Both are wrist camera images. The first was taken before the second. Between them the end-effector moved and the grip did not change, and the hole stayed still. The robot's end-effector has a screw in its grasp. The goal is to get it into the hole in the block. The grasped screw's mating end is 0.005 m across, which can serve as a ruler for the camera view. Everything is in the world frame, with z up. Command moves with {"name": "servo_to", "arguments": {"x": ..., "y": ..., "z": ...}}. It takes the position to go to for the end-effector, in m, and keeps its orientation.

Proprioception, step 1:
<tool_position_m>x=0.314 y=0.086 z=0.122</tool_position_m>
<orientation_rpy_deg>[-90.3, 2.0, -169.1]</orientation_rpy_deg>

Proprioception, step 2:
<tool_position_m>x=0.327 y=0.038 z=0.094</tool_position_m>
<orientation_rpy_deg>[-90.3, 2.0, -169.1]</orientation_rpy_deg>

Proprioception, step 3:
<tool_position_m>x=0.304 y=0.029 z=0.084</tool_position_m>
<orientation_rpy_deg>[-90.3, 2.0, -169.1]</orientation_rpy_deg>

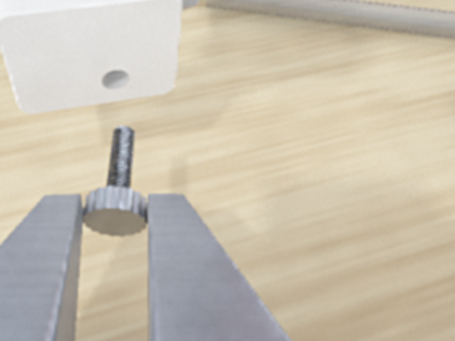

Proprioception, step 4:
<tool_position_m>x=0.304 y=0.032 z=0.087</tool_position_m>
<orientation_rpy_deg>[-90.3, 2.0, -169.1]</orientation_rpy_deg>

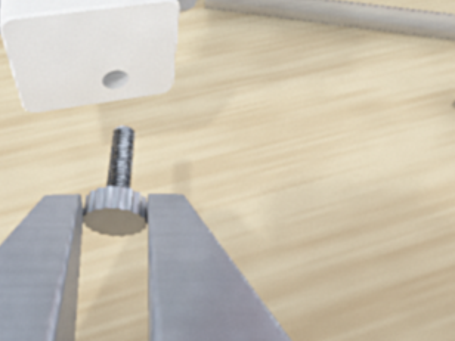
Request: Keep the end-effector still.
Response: {"name": "servo_to", "arguments": {"x": 0.304, "y": 0.032, "z": 0.087}}
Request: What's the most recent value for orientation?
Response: [-90.3, 2.0, -169.1]
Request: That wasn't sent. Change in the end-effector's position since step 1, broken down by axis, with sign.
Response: x=-0.010 y=-0.054 z=-0.035
